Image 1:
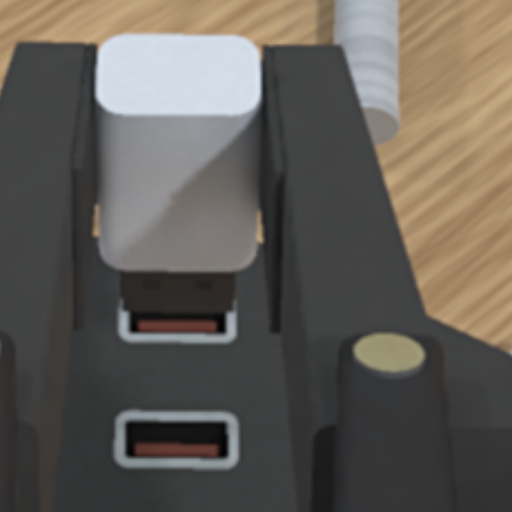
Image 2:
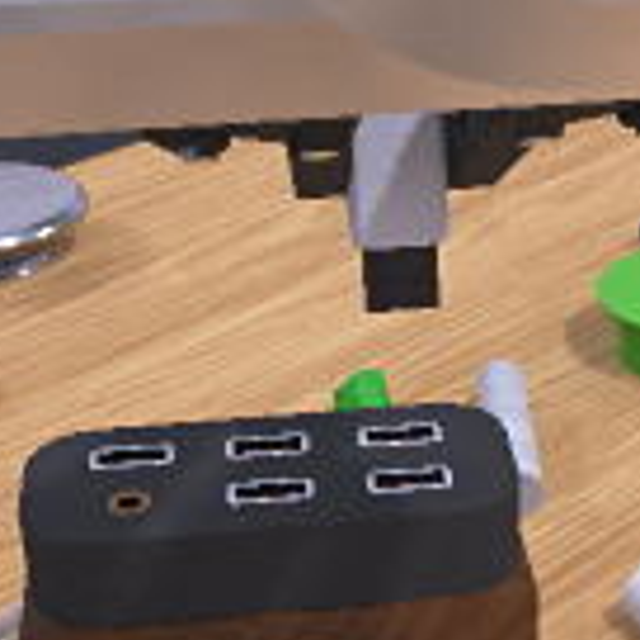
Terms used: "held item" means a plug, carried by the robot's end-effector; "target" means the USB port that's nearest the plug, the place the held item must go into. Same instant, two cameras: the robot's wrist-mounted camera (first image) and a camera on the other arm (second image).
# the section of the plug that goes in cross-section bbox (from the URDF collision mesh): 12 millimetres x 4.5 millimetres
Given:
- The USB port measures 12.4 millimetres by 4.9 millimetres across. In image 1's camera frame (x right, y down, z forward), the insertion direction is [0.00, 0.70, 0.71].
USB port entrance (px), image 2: x=409, y=479
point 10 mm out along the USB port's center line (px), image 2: x=407, y=427
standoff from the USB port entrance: 32.3 mm
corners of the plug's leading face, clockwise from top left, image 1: x=122, y=275, x=234, y=276, x=234, y=314, x=121, y=313
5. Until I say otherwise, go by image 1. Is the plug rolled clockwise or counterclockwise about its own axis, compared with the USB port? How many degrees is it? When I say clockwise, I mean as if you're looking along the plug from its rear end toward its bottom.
0.0 degrees
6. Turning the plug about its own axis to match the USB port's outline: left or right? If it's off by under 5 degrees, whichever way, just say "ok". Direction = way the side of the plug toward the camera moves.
ok
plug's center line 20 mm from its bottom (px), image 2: x=396, y=188
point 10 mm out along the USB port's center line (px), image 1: x=177, y=398
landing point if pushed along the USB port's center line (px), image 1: x=176, y=438
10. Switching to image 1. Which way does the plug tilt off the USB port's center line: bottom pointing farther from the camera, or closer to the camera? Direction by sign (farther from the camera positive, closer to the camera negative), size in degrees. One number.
0.0
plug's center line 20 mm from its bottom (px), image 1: x=178, y=187
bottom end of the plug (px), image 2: x=402, y=305
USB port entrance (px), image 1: x=176, y=439
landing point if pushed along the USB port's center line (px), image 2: x=409, y=479
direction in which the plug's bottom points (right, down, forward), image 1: [0.01, 0.70, 0.71]
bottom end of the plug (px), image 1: x=178, y=294
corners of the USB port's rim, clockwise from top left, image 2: x=372, y=475, x=443, y=469, x=446, y=483, x=374, y=489
